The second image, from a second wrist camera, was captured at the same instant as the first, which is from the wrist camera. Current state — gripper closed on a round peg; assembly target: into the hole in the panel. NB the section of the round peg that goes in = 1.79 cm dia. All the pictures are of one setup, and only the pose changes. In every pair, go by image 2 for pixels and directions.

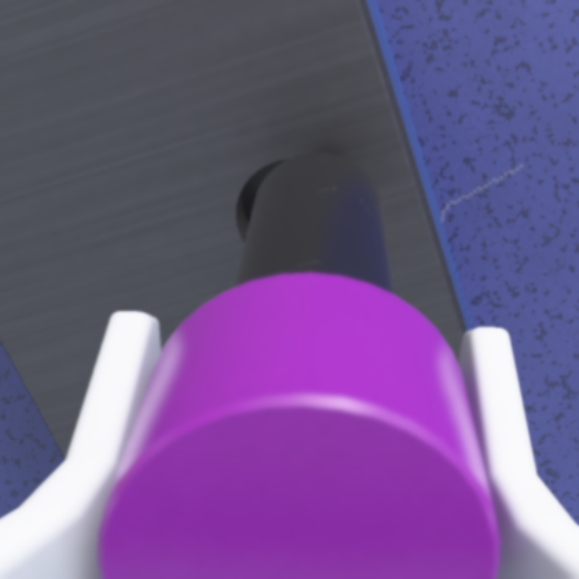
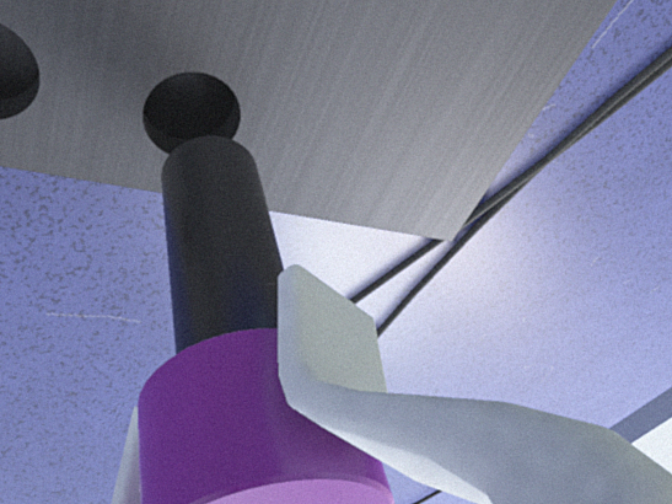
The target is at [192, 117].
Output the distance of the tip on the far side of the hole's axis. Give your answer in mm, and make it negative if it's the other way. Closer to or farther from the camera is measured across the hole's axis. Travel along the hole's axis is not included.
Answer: 6.1
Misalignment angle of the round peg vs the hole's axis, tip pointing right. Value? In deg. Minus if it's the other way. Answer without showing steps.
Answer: 2
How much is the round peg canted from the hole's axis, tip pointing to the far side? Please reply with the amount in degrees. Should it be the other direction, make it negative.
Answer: -1
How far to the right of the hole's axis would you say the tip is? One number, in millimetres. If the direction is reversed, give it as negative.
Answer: 0.8
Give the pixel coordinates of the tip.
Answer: [210, 177]
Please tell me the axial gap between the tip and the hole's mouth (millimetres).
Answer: 11.3 mm

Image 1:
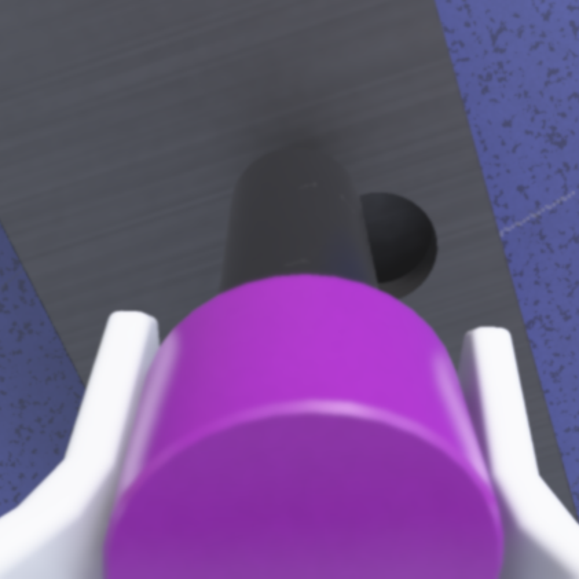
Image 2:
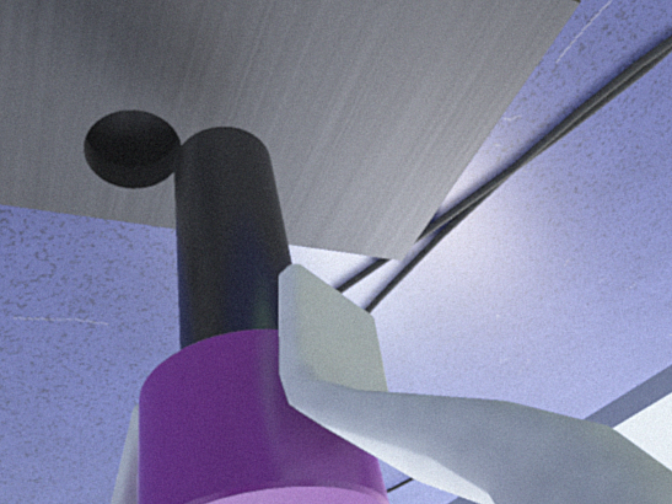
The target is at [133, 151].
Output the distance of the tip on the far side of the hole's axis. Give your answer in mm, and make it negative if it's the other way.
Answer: -2.7
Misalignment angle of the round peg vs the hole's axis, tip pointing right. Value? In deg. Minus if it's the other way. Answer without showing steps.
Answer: 4
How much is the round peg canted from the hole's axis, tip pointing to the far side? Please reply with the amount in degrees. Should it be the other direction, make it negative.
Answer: 0
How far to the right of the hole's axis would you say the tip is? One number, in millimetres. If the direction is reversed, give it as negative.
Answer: 16.0
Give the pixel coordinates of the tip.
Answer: [223, 167]
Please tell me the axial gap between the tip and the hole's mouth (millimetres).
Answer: 11.6 mm

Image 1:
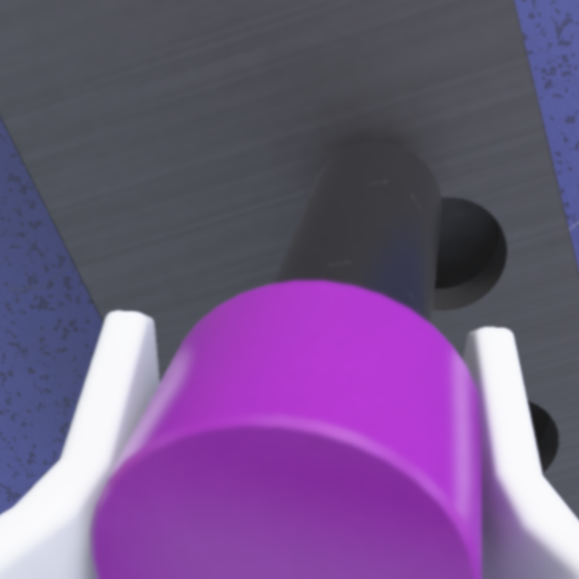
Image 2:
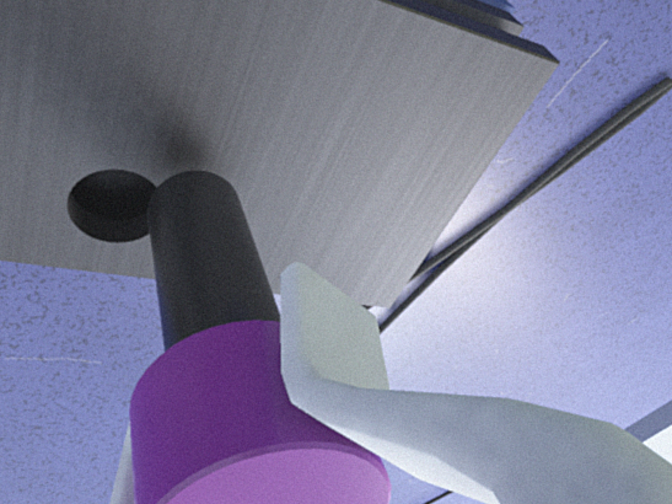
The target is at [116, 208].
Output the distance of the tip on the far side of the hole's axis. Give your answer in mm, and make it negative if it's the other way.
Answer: -2.9
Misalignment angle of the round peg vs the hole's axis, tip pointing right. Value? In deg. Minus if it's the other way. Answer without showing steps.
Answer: -2
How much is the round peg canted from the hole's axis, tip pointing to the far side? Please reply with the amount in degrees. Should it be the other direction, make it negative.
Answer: 8
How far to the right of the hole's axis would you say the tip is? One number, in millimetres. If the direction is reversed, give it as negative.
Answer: 14.7
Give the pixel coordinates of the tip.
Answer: [194, 212]
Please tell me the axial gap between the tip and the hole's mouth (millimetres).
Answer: 5.8 mm

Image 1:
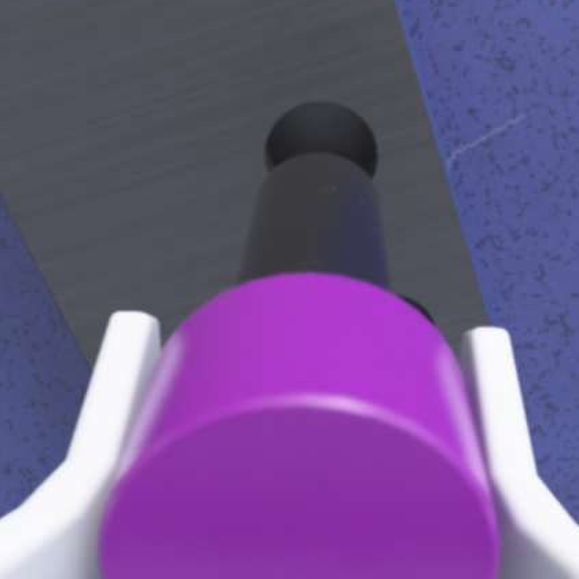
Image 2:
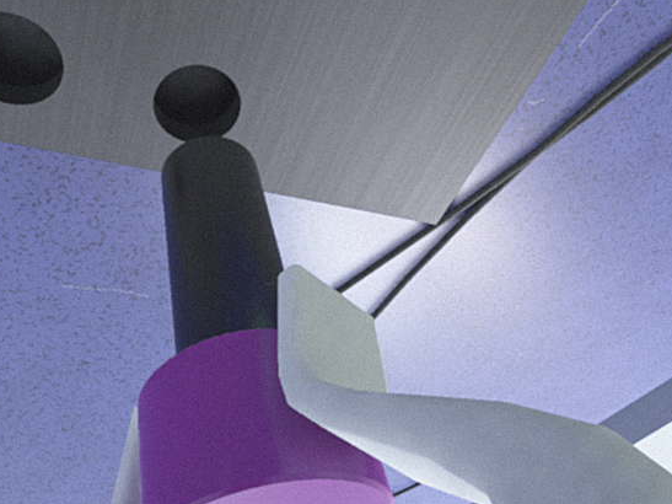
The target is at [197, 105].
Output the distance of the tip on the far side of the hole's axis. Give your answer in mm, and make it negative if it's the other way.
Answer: 0.0
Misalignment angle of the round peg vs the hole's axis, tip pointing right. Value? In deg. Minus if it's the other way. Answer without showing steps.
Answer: 0
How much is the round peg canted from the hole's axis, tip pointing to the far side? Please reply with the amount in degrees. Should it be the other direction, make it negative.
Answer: 0
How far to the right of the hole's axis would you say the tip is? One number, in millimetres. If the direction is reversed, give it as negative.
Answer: 0.0
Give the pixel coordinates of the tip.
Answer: [210, 177]
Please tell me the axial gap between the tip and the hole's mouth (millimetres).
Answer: 25.3 mm

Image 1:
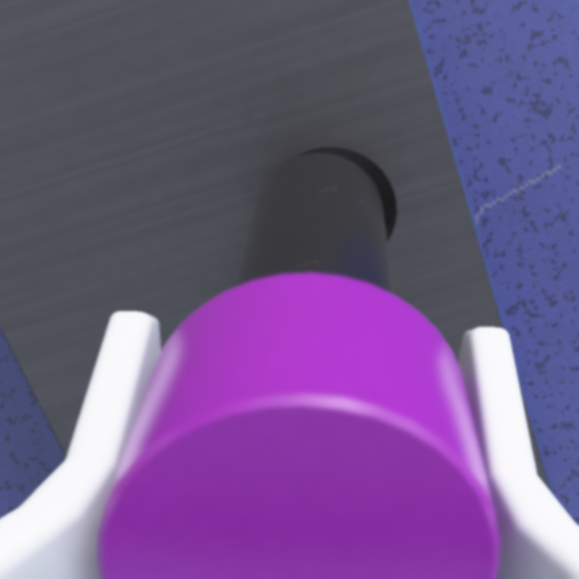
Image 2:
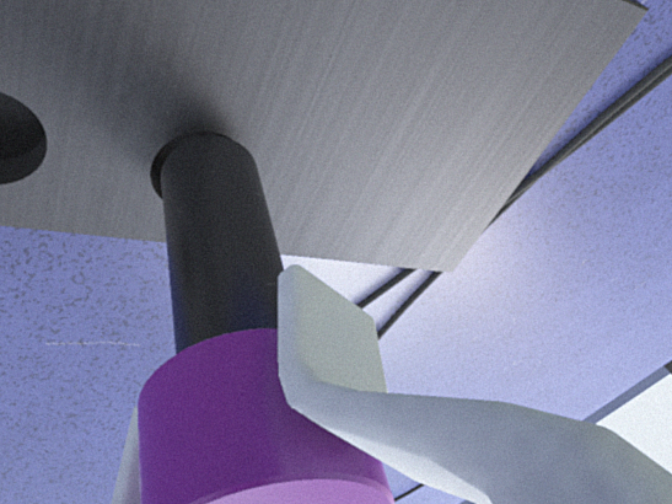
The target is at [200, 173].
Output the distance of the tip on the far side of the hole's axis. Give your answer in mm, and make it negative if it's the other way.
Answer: -0.9
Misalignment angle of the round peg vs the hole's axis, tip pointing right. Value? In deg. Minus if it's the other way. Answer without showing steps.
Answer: 3
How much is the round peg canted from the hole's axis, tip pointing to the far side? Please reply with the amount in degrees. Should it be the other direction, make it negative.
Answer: 2
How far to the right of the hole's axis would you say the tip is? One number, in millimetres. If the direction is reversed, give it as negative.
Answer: 1.6
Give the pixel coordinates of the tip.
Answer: [210, 177]
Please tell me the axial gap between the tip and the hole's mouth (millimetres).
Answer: 3.1 mm

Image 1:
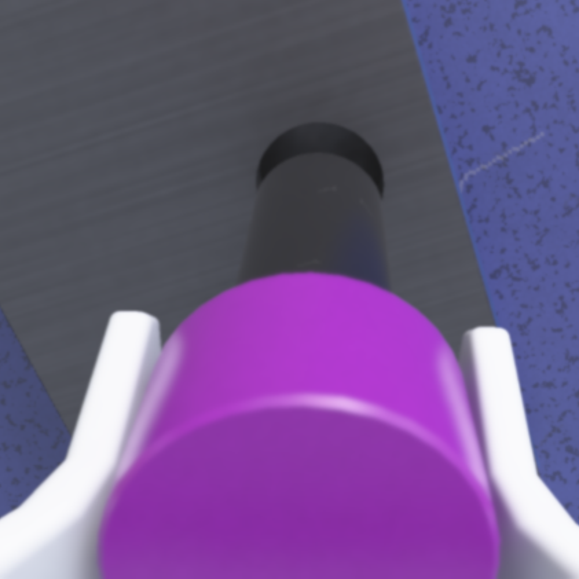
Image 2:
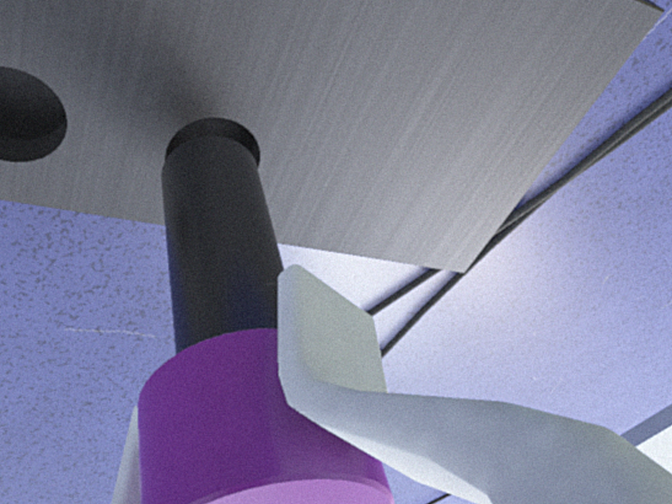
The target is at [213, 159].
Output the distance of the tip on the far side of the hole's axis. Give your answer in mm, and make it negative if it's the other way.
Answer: -1.3
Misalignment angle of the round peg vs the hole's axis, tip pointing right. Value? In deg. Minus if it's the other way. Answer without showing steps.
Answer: 0
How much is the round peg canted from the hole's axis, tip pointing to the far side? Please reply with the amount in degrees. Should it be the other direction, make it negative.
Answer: 0
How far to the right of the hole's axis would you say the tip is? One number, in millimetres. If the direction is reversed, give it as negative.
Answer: -1.2
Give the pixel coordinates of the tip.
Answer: [210, 177]
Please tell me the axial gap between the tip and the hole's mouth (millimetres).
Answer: 7.2 mm
